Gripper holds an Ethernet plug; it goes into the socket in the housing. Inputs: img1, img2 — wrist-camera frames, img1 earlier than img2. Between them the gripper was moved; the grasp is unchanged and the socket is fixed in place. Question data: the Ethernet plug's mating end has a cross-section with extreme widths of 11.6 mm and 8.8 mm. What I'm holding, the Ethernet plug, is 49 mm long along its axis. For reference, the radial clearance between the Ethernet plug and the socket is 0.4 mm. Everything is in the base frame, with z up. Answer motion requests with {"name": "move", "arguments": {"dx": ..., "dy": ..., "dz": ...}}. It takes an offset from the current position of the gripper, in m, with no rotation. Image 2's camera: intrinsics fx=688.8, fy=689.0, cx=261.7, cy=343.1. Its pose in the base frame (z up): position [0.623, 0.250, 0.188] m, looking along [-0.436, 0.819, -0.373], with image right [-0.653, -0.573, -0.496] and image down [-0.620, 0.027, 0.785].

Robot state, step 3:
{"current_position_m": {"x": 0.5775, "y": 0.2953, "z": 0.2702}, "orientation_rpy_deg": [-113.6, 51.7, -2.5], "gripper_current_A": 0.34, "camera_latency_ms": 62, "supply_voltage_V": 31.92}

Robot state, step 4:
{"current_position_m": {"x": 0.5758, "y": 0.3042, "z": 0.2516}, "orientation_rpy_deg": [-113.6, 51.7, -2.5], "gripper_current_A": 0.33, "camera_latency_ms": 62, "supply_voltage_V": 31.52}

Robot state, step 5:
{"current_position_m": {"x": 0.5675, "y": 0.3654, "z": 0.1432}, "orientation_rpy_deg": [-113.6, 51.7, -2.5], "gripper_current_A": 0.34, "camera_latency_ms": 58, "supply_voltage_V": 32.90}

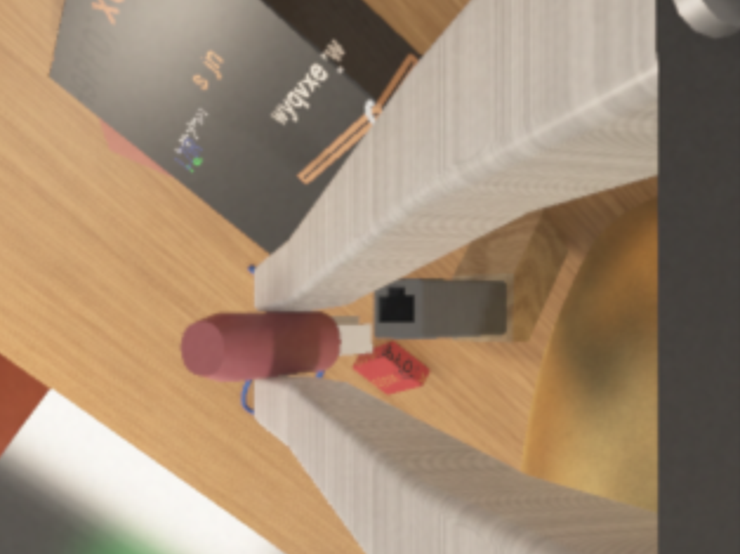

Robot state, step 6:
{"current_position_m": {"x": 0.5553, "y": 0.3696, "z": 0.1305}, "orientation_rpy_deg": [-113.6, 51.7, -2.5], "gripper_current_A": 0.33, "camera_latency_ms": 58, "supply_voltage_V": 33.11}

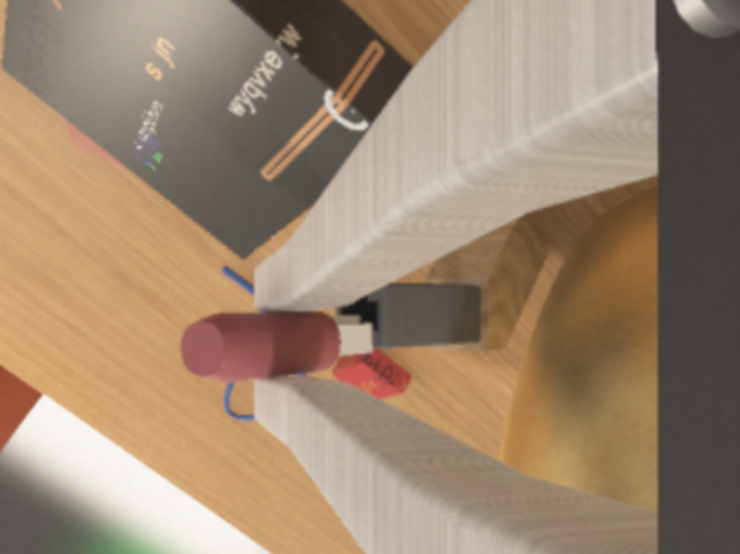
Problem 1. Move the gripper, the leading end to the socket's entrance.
{"name": "move", "arguments": {"dx": 0.0018, "dy": -0.0002, "dz": -0.0058}}
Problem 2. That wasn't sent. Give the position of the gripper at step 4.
{"x": 0.5758, "y": 0.3042, "z": 0.2516}
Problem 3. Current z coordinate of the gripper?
0.1305 m
